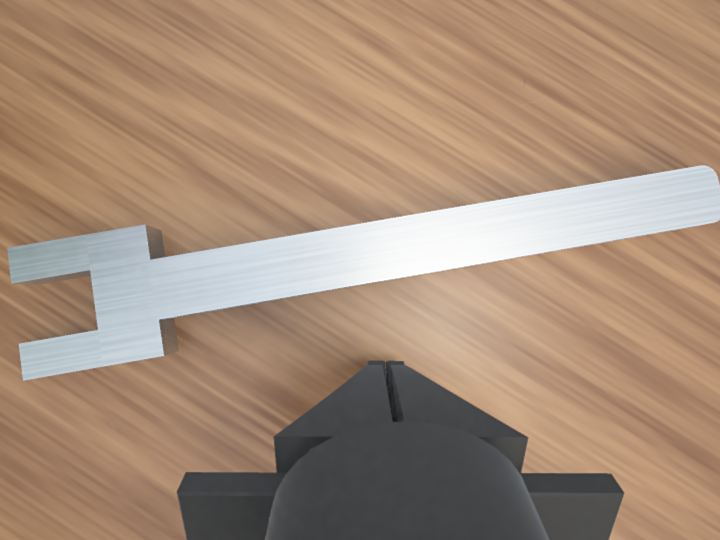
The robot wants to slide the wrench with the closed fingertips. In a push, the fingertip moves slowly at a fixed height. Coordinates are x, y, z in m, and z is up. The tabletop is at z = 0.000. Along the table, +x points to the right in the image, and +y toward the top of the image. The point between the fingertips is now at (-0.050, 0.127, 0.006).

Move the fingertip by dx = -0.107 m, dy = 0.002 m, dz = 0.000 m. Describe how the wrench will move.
It slides along with almost no turn.
